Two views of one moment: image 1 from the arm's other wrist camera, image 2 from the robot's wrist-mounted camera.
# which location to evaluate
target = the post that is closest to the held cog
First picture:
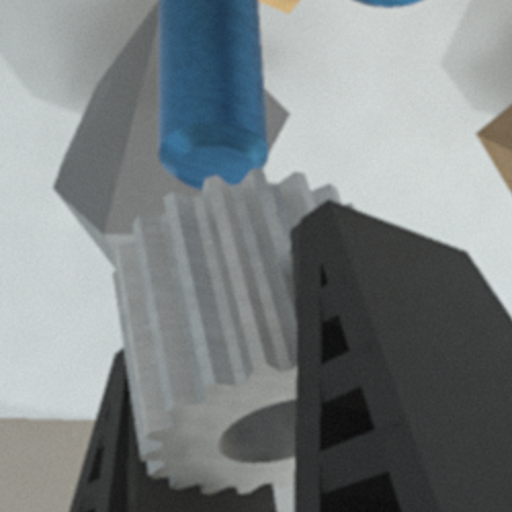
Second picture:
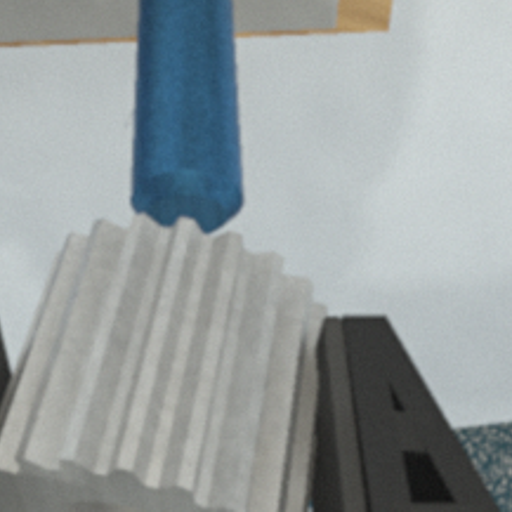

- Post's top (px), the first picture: [214, 169]
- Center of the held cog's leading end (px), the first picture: [239, 258]
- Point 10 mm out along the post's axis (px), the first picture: [217, 251]
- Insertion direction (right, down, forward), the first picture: [-0.07, -0.90, 0.42]
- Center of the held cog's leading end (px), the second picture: [188, 298]
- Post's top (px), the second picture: [187, 216]
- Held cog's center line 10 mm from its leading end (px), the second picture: [163, 405]
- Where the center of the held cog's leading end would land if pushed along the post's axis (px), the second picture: [187, 202]
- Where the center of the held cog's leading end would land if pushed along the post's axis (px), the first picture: [235, 177]
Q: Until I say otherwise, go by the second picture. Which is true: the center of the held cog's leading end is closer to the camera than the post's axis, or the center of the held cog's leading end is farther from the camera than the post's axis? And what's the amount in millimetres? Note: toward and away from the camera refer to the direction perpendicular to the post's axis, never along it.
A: 3 mm closer
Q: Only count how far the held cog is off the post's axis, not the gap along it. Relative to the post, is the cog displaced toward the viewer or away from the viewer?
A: Toward the viewer
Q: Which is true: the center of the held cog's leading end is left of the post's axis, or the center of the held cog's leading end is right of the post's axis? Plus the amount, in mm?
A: 0 mm
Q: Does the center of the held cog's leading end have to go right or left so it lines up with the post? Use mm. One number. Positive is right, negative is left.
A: 0
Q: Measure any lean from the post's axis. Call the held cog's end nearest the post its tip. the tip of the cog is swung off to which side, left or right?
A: right
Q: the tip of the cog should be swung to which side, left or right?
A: left
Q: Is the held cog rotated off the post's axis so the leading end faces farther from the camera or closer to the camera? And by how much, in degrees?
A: 3 degrees farther
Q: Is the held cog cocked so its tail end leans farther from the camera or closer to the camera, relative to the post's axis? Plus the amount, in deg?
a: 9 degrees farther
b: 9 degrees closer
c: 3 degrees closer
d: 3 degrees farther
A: c
